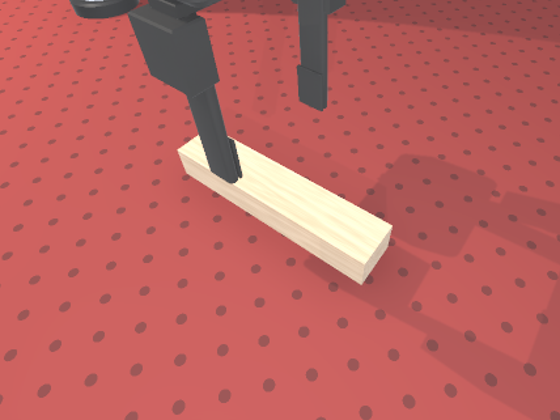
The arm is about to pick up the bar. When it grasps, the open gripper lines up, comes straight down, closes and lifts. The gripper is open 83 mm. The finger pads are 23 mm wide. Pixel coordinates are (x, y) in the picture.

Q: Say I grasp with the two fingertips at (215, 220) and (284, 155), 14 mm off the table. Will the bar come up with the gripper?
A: Yes.
